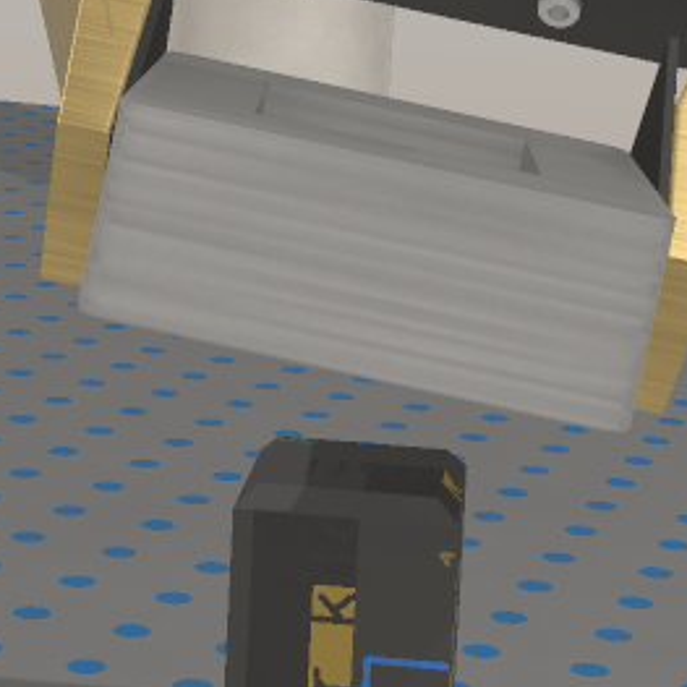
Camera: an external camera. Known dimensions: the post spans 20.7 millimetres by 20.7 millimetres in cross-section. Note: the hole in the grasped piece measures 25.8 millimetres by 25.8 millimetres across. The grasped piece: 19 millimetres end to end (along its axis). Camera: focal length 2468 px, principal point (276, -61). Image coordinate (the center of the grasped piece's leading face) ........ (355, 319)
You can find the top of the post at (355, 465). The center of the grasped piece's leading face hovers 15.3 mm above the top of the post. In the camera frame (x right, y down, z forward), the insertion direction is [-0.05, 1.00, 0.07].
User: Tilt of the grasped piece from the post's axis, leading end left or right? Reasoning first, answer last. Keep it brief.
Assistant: Leading end at (355, 319)
10 mm back along its center line: (377, 215)
If it were straight, that would be at (361, 214)
The difference has a component of 17.1 px right
At about 10.73 px/mm, that's 17.1 / 10.73 = 1.6 mm
Its back end leans asin(1.6 / 10) = 9° that way, so its leading end points left
=> Left
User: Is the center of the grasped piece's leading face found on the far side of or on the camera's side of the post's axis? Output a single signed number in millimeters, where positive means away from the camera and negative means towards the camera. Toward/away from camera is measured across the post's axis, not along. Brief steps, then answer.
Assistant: Leading end at (355, 319), post at (355, 465)
Gap along the axis ≈ 15.3 mm
Pushed straight on, it lands at (347, 479)
Its miss has a component of 14.8 px towards the camera
Scale that way ≈ 2.96 px/mm
Offset = 14.8 / 2.96 = 5.0 mm
=> -5.0
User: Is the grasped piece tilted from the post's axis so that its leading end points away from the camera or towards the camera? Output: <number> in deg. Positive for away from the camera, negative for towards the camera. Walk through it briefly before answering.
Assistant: Leading end at (355, 319)
10 mm back along its center line: (377, 215)
If it were straight, that would be at (361, 214)
The difference has a component of 0.4 px away from the camera
At about 1.9 px/mm, that's 0.4 / 1.9 = 0.2 mm
Its back end leans asin(0.2 / 10) = 1° that way, so its leading end points towards the camera
=> -1
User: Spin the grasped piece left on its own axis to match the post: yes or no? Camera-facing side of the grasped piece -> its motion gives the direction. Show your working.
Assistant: Across its leading end, its midline runs from (106, 264) to (606, 375)
Matched to the post, that would run from (108, 261) to (607, 379)
So it's rolled about 4° right
=> Yes
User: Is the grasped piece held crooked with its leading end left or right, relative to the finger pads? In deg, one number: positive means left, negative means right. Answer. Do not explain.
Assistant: 0
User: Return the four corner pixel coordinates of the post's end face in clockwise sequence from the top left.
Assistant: (279, 435), (446, 449), (437, 497), (258, 482)
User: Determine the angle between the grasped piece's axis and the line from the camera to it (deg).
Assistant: 79°
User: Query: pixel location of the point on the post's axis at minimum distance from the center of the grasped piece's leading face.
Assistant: (363, 308)
